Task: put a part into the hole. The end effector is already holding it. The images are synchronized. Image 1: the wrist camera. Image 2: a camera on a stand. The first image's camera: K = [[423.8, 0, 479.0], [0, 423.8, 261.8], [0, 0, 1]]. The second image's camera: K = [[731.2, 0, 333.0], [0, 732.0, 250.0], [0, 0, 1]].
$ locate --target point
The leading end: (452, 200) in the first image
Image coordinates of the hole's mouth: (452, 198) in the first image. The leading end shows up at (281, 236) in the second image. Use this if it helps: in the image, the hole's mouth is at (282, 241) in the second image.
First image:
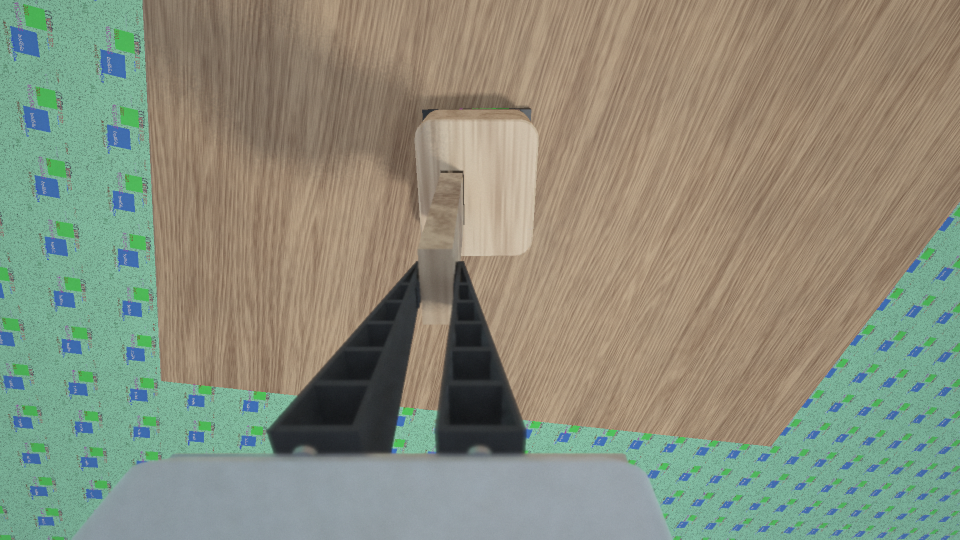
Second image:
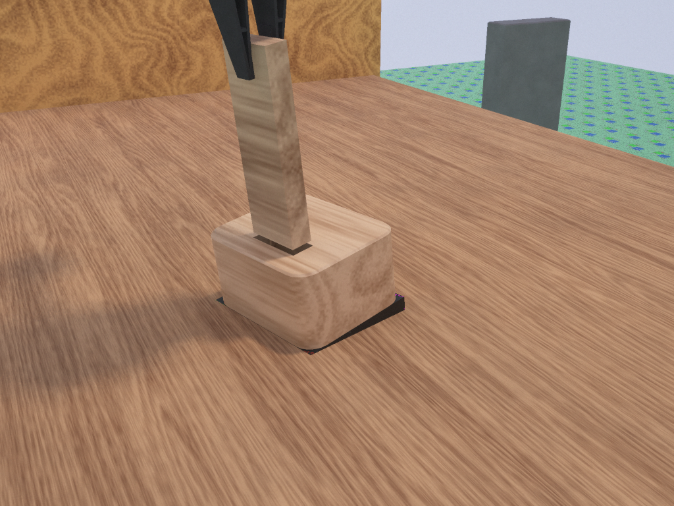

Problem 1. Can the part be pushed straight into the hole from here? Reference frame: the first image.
Yes. It's lined up and straight, so slide it straight in.
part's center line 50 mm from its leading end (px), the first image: (447, 231)
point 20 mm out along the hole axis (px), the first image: (450, 209)
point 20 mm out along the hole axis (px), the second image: (277, 209)
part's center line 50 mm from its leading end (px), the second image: (269, 152)
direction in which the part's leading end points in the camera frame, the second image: [0.09, 0.87, 0.48]
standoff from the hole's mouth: 3 mm
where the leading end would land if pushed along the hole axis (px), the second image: (282, 241)
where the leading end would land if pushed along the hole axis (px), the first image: (452, 198)
